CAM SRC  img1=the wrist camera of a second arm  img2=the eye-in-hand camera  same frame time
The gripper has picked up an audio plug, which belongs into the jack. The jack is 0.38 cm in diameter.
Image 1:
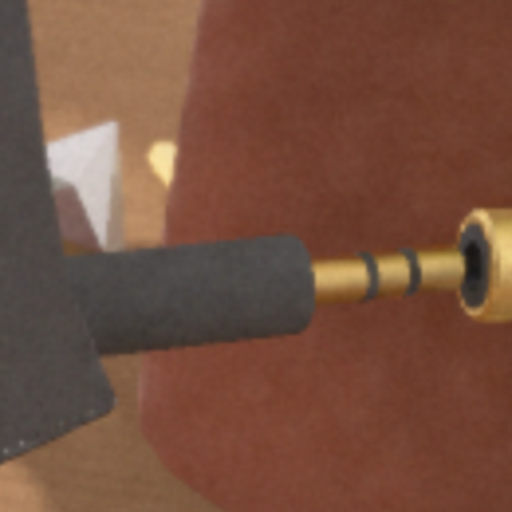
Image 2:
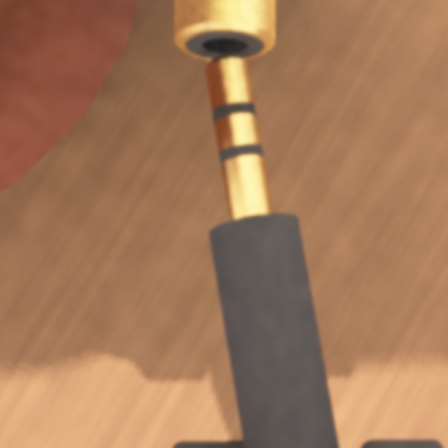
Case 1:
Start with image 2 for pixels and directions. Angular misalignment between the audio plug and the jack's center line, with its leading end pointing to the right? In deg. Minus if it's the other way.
-10
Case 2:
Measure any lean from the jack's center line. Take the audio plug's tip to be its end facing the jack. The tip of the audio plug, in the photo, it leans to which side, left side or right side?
left
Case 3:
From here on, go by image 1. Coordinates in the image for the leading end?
[457, 266]
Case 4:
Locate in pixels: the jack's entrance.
[473, 266]
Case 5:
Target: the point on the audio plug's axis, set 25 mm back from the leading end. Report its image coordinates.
[154, 299]
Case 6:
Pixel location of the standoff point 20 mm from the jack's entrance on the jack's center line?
[217, 276]
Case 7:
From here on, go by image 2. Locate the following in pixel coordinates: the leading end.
[224, 60]
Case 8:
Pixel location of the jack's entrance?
[224, 45]
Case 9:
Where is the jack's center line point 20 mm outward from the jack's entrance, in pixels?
[223, 287]
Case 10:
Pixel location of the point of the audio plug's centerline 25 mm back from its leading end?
[277, 362]
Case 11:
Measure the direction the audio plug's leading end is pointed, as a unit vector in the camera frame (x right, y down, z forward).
[-0.17, -0.97, 0.19]
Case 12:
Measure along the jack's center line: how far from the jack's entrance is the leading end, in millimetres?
1.3 mm
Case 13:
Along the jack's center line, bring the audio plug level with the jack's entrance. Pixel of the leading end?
[224, 45]
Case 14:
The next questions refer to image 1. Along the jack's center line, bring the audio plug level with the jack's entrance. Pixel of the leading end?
[473, 265]
